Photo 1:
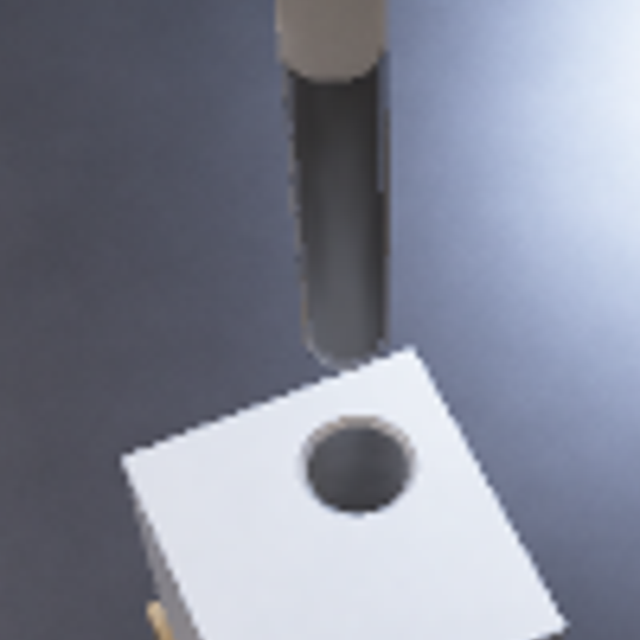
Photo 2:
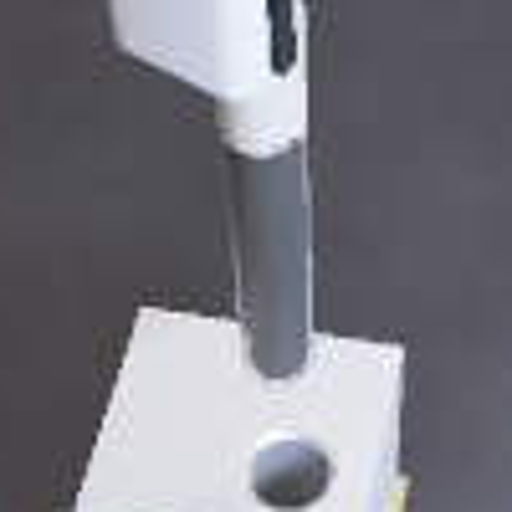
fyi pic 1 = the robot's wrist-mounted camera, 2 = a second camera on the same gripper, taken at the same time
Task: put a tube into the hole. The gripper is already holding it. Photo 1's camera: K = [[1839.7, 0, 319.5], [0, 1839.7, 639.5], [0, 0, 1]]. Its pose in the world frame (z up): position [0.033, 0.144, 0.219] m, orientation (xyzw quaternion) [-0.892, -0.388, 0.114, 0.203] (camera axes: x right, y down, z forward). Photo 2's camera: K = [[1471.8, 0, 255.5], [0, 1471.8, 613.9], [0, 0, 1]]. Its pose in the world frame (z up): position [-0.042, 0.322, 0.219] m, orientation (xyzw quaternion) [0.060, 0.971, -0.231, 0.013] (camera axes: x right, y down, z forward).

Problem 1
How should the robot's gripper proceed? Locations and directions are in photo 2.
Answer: It's lined up and straight, so slide it straight in.

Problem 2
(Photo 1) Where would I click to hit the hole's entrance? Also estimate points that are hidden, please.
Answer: (357, 465)

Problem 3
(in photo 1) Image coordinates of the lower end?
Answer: (347, 338)

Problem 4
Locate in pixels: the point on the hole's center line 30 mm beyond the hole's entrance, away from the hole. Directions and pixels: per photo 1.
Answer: (348, 296)

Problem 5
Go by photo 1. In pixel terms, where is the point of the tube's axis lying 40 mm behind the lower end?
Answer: (332, 34)

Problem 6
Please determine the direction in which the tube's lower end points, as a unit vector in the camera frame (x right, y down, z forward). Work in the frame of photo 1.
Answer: [0.04, 0.45, 0.89]

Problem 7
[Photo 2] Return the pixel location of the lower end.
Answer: (279, 361)

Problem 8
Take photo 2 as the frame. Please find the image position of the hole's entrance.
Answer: (288, 470)

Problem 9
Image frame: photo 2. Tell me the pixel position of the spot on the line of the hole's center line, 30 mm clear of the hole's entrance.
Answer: (280, 335)

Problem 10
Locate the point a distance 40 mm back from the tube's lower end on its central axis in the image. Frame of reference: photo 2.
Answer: (262, 118)

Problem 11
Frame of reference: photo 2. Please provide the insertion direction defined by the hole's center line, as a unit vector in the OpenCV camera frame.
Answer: [0.05, 0.45, 0.89]

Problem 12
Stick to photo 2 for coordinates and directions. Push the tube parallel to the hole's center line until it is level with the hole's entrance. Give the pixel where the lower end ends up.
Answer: (286, 466)

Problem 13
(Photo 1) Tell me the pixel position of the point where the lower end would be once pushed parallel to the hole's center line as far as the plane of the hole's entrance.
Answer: (354, 469)
